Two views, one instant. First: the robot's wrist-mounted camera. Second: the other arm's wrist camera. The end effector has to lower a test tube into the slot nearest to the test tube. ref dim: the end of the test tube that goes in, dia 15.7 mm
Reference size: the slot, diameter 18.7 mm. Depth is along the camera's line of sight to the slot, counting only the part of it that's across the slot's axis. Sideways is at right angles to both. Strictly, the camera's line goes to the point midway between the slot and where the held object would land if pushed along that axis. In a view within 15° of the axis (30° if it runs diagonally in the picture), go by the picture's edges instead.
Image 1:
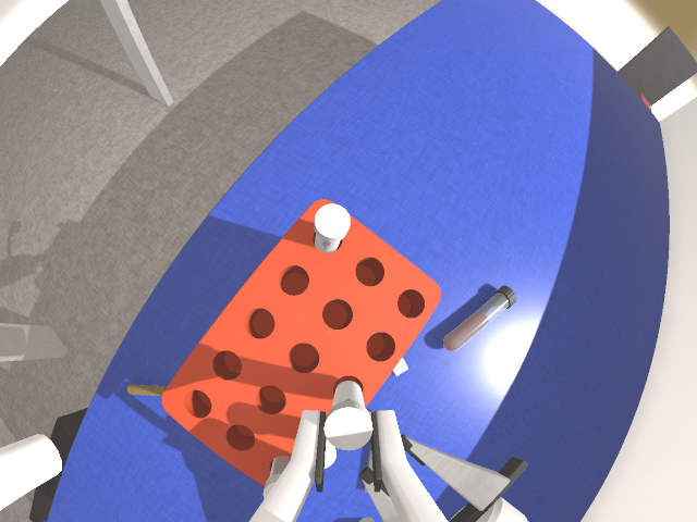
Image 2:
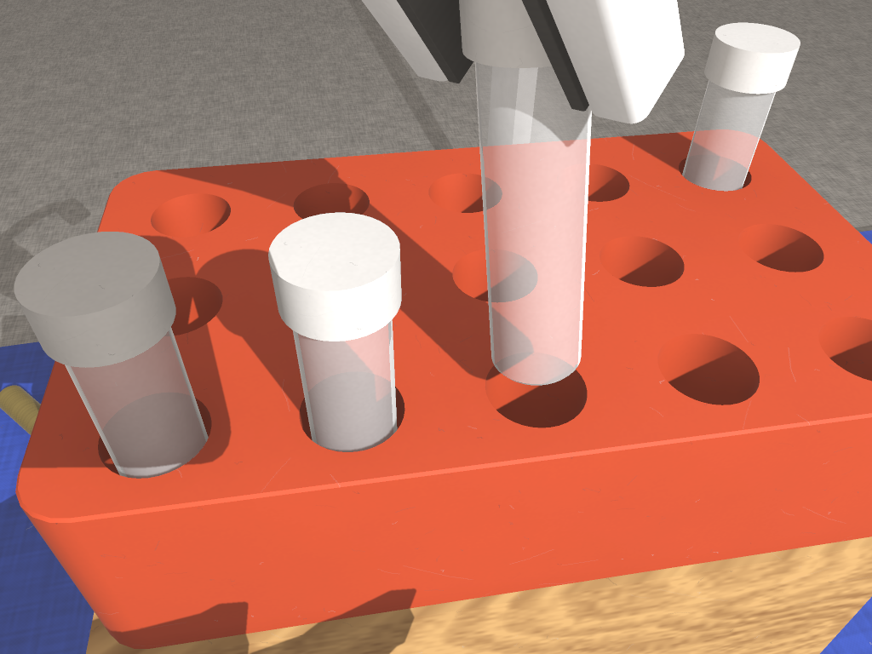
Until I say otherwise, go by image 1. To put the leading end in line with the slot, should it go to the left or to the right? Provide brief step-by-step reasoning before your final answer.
Leading end at (348, 393), slot at (348, 390)
Gap along the axis ≈ 7.1 mm
Pushed straight in, it lands at (346, 390)
Its miss has a component of 1.3 px to the left
Scale that way ≈ 1.63 px/mm
Offset = 1.3 / 1.63 = 0.8 mm
So: right
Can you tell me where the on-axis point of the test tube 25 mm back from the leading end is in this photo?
(348, 404)
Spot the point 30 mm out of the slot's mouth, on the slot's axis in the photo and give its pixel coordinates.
(356, 402)
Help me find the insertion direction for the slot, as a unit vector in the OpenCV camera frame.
[-0.14, 0.20, 0.97]
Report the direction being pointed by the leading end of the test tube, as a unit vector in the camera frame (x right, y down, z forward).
[0.00, 0.20, 0.98]
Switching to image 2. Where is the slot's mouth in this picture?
(535, 387)
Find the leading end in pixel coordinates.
(535, 358)
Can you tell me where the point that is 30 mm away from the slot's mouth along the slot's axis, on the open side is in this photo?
(556, 257)
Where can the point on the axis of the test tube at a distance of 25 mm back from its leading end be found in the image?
(535, 236)
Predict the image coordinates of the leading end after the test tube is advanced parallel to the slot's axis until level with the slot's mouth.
(531, 385)
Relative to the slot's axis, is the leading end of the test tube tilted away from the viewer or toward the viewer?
toward
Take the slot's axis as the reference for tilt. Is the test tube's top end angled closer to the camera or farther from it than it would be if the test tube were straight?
It's angled farther from the camera.
